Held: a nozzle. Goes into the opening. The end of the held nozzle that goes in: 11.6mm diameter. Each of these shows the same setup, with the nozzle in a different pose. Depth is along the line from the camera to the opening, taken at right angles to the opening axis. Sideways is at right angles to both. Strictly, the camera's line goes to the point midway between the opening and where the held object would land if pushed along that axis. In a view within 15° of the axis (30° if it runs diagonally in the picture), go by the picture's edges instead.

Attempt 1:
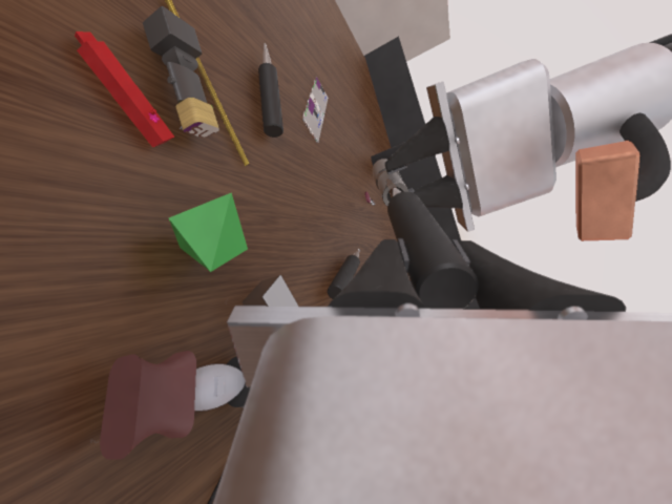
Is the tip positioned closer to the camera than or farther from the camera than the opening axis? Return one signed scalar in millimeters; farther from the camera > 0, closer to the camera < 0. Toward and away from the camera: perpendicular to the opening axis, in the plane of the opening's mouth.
-5.5

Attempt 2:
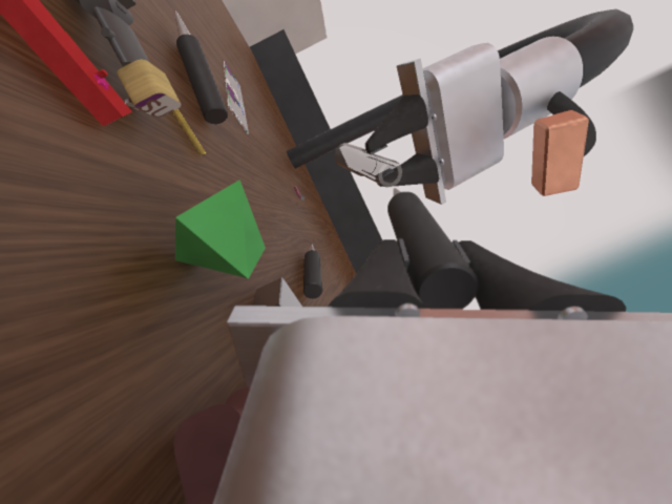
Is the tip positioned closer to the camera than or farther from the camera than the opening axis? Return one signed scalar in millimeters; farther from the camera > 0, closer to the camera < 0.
3.2
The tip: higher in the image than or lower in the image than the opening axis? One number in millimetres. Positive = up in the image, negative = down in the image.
-7.8

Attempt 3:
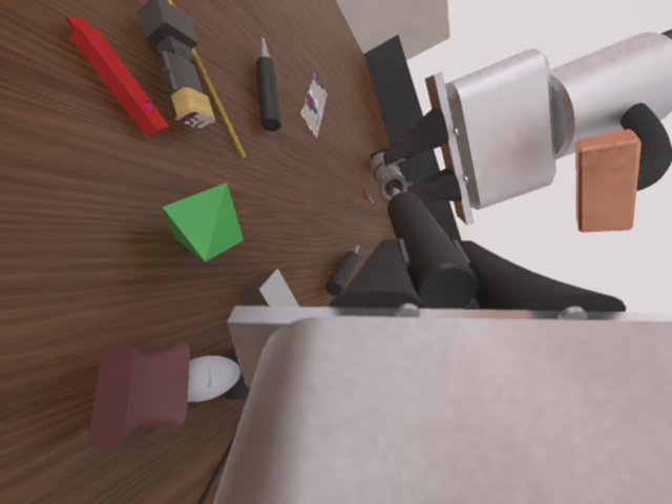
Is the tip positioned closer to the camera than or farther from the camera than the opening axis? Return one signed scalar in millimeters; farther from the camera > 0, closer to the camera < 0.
0.0
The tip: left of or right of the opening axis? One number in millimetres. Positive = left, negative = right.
0.0

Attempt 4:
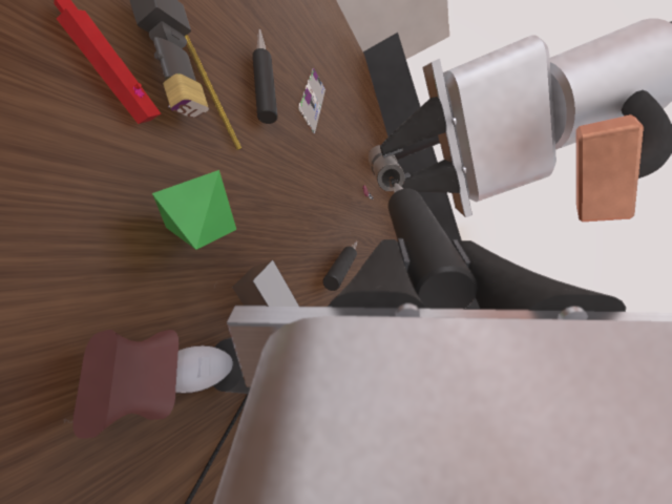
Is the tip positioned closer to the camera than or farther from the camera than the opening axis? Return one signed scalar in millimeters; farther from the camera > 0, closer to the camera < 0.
4.7
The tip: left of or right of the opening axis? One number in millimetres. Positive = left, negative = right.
-0.7

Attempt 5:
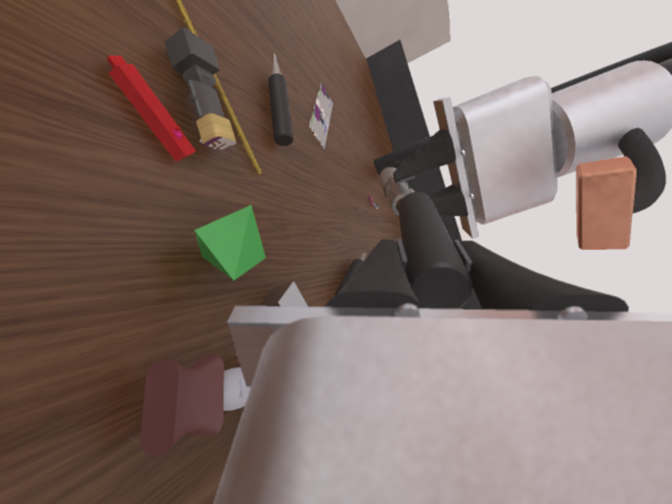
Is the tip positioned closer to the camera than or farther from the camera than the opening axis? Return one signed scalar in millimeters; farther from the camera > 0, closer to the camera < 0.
-11.0
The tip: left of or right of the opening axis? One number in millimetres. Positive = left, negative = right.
-8.8

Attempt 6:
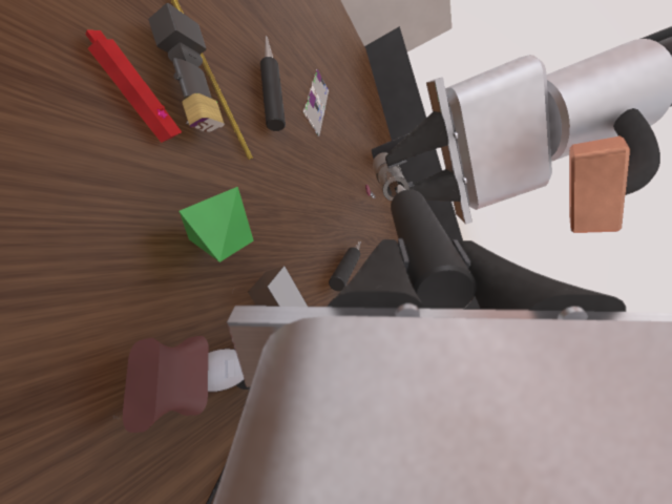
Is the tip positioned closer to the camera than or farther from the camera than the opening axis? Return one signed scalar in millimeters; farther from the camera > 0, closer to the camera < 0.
-4.6
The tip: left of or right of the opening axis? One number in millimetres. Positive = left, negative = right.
-3.1

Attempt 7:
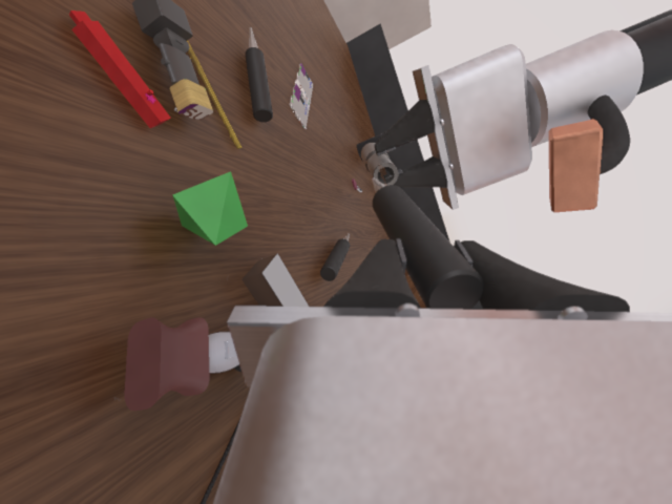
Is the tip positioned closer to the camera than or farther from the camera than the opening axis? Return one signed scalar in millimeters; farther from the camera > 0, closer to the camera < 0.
-8.2
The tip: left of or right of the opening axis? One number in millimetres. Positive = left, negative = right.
8.5

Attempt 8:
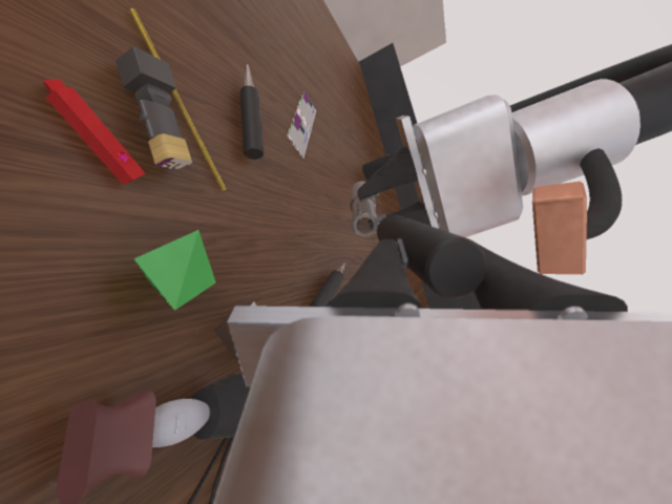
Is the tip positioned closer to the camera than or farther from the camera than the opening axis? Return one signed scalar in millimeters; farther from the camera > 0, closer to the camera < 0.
-1.0
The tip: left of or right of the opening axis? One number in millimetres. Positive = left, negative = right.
-10.3
